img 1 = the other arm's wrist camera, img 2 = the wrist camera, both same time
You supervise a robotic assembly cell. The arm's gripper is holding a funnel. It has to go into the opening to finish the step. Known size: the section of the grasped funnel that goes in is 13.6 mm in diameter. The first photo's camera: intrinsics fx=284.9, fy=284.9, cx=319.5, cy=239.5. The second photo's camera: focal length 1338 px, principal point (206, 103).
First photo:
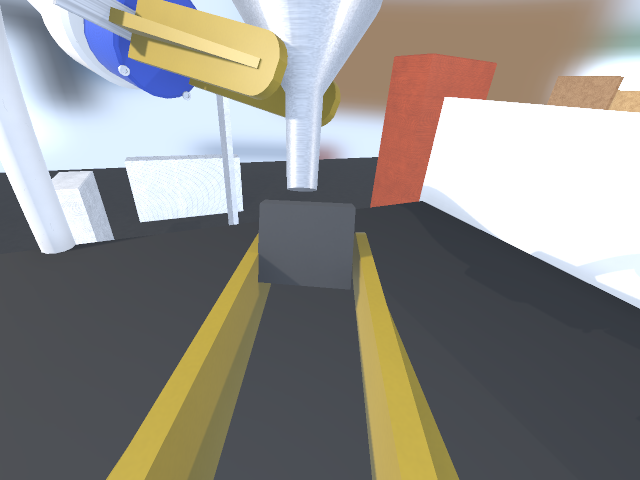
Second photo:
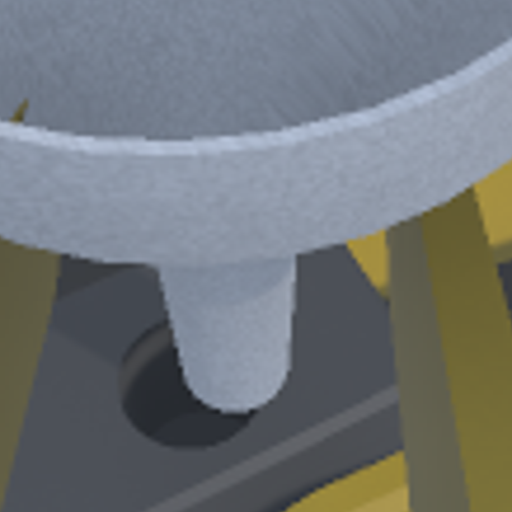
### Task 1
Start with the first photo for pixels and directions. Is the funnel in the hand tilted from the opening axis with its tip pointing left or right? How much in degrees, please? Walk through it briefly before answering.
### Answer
Tip at (302, 189)
50 mm back along its center line: (305, 47)
If it were straight, that would be at (309, 45)
The difference has a component of 3.6 px left
At about 2.85 px/mm, that's 3.6 / 2.85 = 1.3 mm
Its rear end leans asin(1.3 / 50) = 1° that way, so its tip points right
Answer: right, 1°

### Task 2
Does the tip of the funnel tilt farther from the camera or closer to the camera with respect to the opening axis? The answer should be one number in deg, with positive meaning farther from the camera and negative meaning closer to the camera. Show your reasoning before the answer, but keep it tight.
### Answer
Tip at (302, 189)
50 mm back along its center line: (305, 47)
If it were straight, that would be at (309, 45)
The difference has a component of 2.1 px farther from the camera
At about 1.72 px/mm, that's 2.1 / 1.72 = 1.2 mm
Its rear end leans asin(1.2 / 50) = 1° that way, so its tip points closer to the camera
Answer: -1

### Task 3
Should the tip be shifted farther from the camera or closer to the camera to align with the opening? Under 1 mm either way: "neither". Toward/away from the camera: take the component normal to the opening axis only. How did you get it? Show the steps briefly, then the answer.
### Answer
The first photo: tip at (302, 189), opening at (310, 205)
The second photo: tip at (235, 362), opening at (191, 379)
Let g be the gap along the axis, d the offset away from the first photo's camera, and s the offset to the right in the first photo
s ≈ -3.5 mm
In the first photo it looks 5.5 mm out along the axis: 1.0 g - 0.05 d = 5.5
In the second photo it looks 4.7 mm across the axis (right is positive): -0.87 d - 0.49 s = 4.7
Solving: g = 5.3 mm, d = -3.4 mm
Answer: farther

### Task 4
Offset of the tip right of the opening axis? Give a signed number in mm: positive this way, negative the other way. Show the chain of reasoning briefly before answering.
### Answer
Tip at (302, 189), opening at (310, 205)
Gap along the axis ≈ 5.3 mm
Pushed straight in, it lands at (301, 204)
Its miss has a component of 9.6 px left
Scale that way ≈ 2.71 px/mm
Offset = 9.6 / 2.71 = 3.5 mm
Answer: -3.5
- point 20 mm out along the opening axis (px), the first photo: (313, 151)
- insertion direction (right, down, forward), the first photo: [-0.05, 1.00, 0.07]
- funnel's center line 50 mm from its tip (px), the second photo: (210, 57)
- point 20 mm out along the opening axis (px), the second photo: (179, 281)
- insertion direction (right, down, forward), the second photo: [0.05, 0.63, 0.78]
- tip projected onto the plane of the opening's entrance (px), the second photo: (236, 386)

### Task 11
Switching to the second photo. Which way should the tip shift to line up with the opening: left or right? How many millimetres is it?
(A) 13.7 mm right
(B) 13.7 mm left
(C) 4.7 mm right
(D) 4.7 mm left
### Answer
D
